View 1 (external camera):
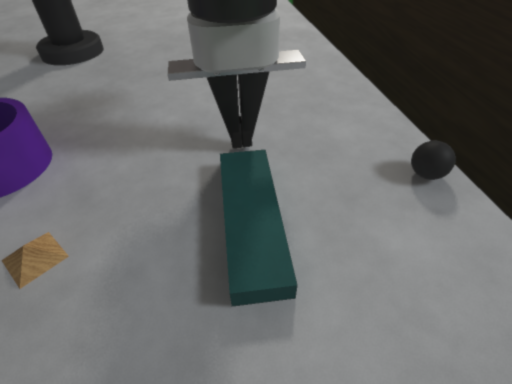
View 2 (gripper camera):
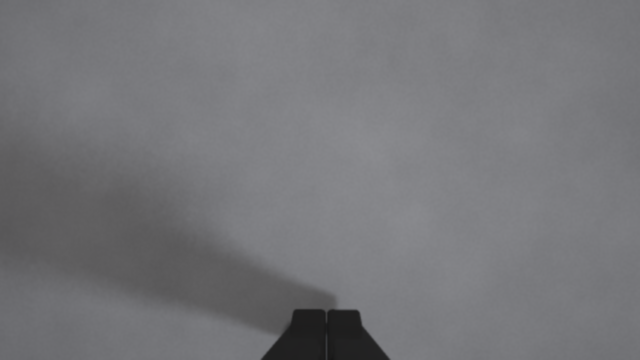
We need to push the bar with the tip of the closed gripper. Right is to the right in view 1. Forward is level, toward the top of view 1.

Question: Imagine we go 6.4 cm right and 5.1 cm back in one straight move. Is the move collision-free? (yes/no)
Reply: no
